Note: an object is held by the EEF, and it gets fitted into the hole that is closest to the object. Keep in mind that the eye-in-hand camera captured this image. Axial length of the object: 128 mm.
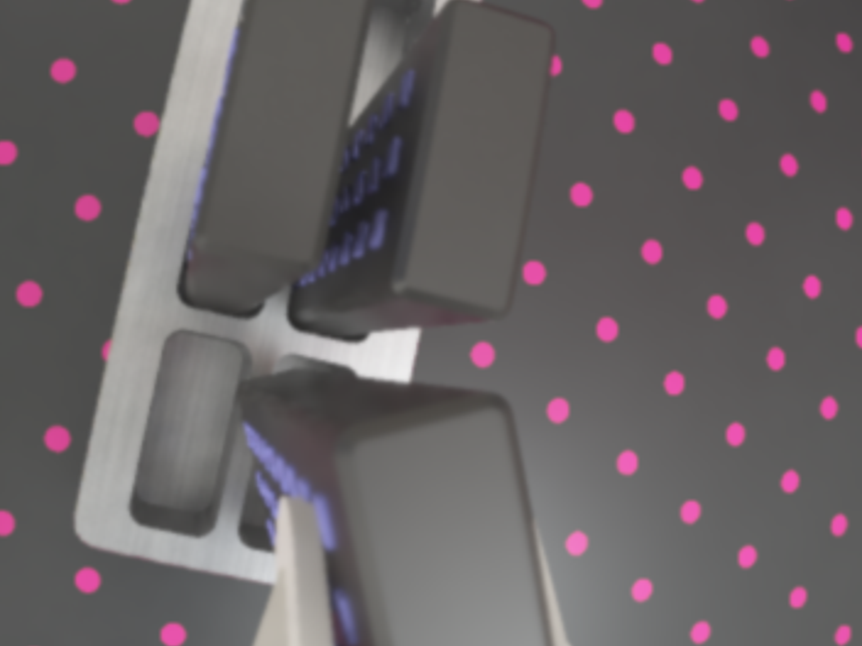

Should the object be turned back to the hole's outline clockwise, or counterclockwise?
clockwise
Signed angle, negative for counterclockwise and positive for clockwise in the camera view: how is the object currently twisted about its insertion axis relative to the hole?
-26°
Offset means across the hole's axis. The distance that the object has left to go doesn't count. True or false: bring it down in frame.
False
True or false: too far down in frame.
True
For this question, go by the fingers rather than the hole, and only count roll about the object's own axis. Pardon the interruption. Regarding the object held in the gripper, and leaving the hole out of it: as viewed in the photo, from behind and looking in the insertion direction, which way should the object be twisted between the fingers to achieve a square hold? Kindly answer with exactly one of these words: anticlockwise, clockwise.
clockwise
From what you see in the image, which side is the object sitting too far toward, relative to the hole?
The left
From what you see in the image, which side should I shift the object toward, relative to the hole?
The right
